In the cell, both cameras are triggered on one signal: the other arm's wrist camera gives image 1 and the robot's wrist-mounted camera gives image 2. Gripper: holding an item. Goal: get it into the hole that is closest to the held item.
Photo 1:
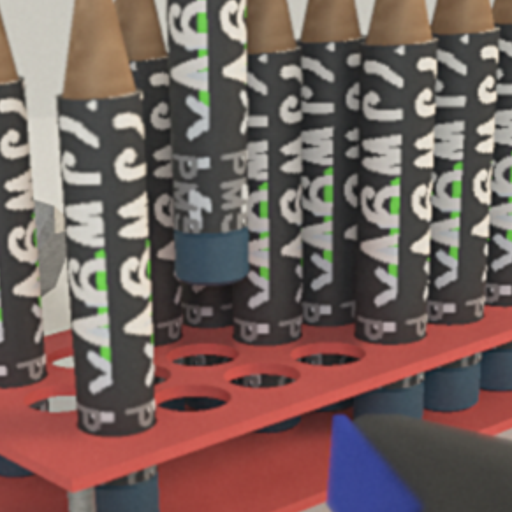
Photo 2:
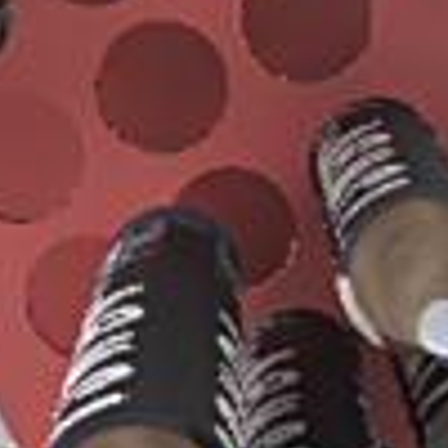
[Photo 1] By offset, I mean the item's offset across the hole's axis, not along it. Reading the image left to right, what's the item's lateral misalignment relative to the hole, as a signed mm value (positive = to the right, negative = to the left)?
+2.5 mm

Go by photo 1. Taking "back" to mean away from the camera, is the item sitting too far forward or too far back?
too far forward

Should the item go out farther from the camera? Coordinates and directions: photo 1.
Yes
